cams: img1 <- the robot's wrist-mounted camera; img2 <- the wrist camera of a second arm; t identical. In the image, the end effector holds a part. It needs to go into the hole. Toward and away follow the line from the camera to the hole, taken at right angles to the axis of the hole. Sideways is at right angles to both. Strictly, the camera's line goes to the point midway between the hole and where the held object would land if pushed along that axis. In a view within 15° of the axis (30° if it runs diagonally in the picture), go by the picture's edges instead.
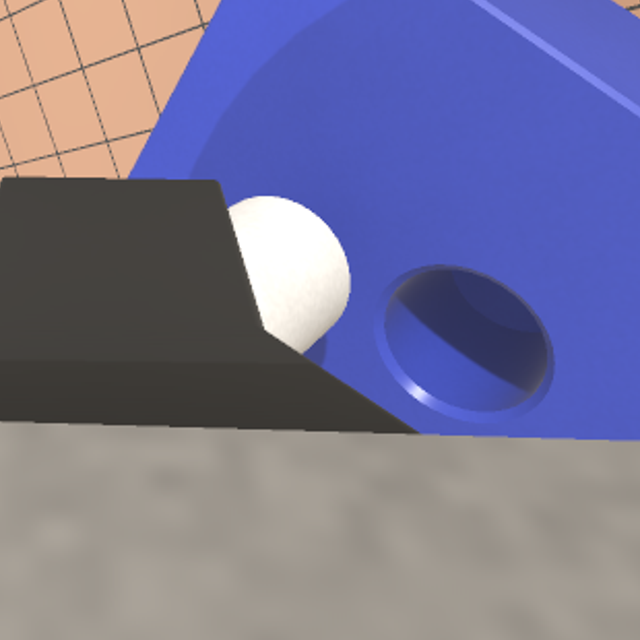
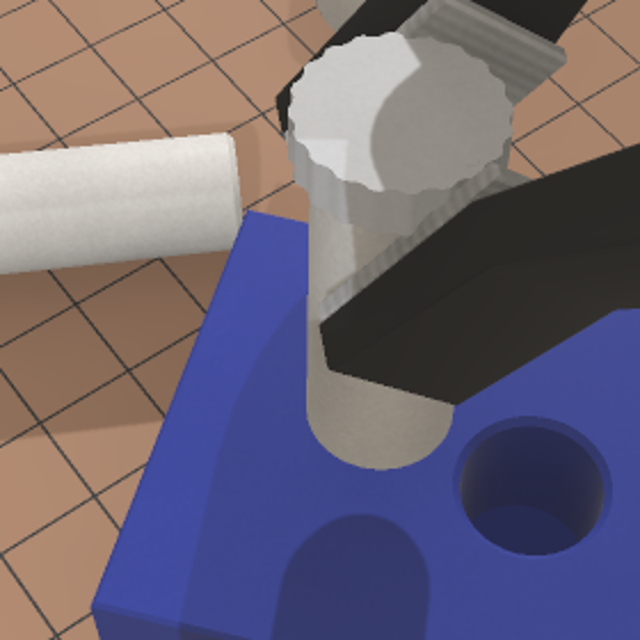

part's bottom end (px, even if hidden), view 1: [279, 266]
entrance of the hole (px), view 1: [457, 345]
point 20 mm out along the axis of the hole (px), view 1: [388, 427]
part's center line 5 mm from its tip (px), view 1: [260, 280]
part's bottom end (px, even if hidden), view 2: [379, 411]
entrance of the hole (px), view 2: [532, 485]
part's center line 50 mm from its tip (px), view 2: [399, 140]
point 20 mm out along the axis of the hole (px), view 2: [547, 408]
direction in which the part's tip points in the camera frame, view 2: [-0.09, 0.64, 0.76]
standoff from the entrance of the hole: 11.3 mm
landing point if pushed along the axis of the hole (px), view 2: [378, 455]
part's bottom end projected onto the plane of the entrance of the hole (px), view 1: [323, 233]

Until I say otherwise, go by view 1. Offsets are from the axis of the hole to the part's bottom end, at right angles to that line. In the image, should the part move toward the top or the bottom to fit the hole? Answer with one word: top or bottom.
bottom

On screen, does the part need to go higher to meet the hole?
No

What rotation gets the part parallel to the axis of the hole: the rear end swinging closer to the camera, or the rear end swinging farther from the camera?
farther

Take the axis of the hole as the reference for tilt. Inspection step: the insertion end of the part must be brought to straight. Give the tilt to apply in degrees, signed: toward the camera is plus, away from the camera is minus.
4°

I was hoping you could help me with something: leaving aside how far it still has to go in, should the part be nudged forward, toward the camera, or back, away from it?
forward

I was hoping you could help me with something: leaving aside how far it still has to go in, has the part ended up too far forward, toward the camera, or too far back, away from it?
back

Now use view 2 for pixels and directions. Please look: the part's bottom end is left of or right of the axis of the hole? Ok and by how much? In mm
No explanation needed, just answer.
left, 20.9 mm

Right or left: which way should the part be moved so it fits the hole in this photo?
right
